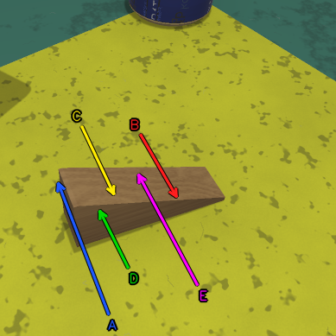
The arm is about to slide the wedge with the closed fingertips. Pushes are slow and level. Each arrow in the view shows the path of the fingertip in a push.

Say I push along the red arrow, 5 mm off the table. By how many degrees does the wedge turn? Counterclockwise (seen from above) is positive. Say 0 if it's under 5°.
-32

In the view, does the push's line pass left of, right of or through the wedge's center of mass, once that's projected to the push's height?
Right of it

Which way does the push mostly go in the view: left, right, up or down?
down

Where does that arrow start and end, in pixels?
From [140, 134] to [176, 196]
